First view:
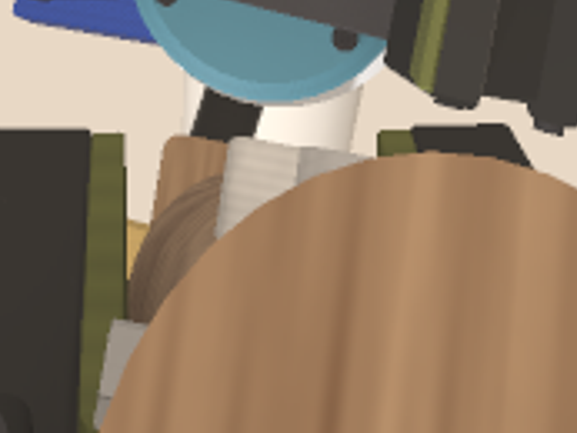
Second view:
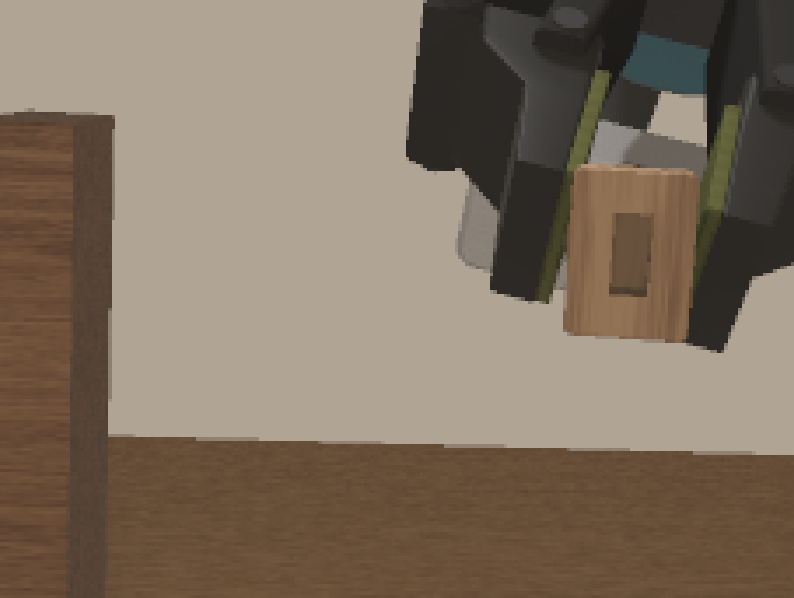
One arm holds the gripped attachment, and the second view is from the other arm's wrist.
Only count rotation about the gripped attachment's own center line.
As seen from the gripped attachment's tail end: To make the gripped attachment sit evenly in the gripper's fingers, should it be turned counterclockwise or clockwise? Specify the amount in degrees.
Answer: Counterclockwise, 11.0°

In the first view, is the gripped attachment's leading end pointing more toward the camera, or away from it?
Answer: Away

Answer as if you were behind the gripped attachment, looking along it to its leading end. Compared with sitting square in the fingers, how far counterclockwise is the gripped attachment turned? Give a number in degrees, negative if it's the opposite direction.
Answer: -11.0

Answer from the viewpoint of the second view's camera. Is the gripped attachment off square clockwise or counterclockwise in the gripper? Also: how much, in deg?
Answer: Counterclockwise, 11.0°
